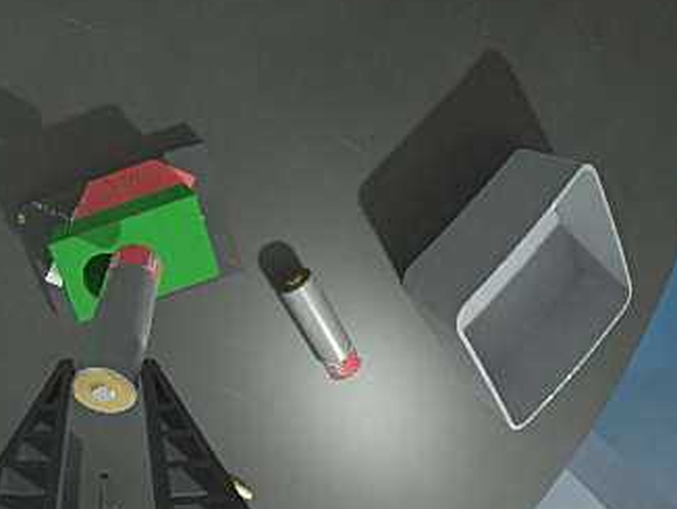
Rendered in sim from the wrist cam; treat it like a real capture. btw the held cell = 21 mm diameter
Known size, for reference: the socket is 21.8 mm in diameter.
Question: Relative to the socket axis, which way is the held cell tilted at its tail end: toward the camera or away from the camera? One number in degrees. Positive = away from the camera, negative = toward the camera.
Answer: 16
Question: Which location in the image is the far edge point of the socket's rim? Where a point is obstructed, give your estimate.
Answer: (107, 298)
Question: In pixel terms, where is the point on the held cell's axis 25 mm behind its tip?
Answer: (126, 302)
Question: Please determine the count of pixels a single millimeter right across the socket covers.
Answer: 2.2
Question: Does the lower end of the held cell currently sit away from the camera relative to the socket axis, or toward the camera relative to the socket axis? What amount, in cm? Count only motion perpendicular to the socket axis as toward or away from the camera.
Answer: Toward, 1.04 cm
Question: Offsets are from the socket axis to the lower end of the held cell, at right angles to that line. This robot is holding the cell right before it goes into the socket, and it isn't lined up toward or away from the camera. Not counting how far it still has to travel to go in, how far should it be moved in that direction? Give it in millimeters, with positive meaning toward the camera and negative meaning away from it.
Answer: -10.4 mm
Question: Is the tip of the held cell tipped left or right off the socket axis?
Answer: Right
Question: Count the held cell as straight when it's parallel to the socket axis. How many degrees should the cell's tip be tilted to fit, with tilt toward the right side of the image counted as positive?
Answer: -12°
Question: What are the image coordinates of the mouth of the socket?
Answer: (106, 276)
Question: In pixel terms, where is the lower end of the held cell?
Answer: (136, 264)
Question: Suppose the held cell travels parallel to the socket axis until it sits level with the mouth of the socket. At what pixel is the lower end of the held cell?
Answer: (134, 252)
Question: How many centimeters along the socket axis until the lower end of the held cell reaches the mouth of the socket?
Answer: Hard to tell at this size: about 0.20 to 2.70 cm. A closer look would settle it.
